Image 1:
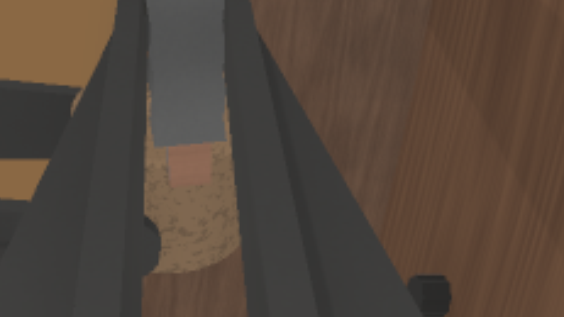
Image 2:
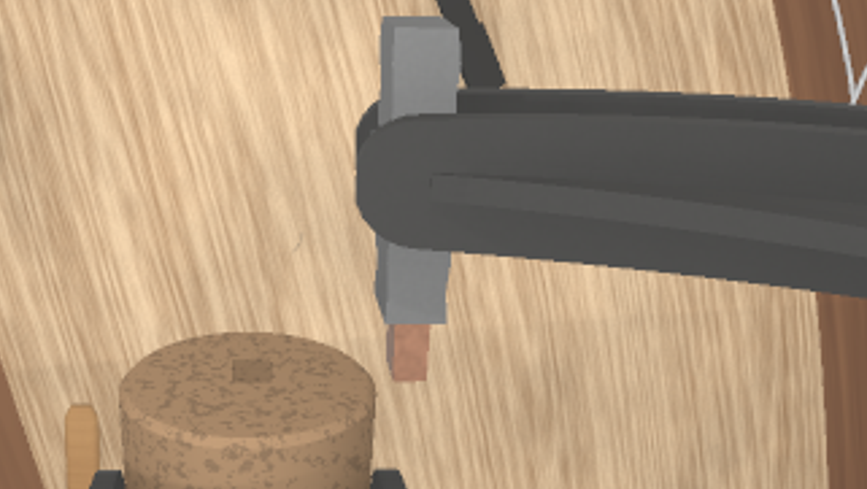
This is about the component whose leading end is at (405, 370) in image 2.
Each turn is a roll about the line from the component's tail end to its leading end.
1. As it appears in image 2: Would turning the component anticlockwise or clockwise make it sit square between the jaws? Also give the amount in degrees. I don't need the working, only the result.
clockwise, 6 degrees

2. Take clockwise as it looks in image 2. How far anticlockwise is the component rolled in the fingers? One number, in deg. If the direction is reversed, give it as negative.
+6

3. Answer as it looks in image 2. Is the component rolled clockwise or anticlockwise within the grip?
anticlockwise
